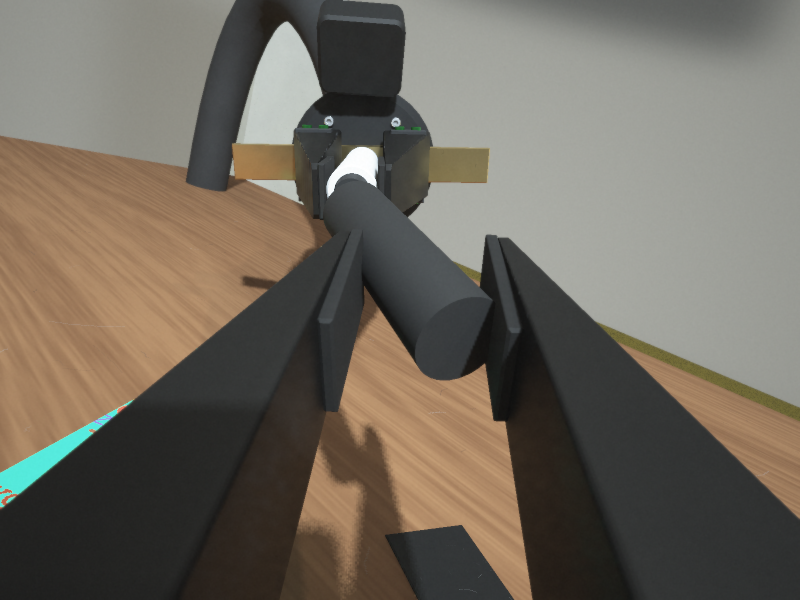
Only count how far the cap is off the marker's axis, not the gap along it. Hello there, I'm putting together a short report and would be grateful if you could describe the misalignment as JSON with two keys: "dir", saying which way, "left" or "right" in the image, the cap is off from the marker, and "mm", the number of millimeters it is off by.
{"dir": "right", "mm": 2}
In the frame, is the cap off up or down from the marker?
down
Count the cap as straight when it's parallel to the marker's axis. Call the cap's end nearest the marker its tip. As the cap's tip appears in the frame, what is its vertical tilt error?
Tip tilted up
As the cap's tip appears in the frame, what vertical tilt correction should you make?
Tip tilted down
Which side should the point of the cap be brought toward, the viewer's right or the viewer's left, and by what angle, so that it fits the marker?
The viewer's right, 20°
